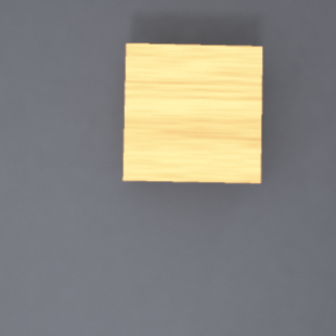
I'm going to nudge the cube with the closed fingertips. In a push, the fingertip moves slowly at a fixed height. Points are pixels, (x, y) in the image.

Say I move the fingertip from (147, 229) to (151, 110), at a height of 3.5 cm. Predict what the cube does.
It slides, and turns clockwise by about 35° (seen from above).
